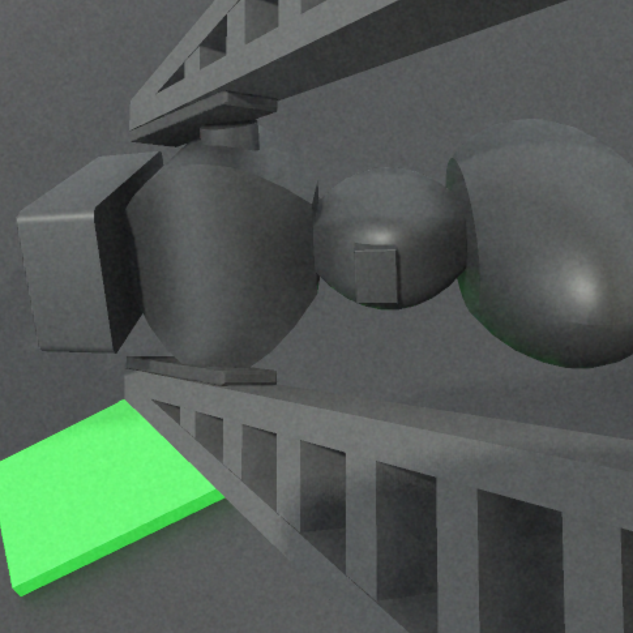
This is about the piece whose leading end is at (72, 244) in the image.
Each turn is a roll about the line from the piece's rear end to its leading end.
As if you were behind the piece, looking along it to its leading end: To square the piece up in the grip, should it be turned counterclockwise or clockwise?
clockwise
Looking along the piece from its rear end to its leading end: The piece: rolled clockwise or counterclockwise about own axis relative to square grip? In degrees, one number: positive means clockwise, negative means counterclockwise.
-24
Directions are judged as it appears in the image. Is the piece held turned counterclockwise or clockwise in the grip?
counterclockwise
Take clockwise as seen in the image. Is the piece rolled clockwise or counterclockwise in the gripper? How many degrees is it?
24 degrees counterclockwise
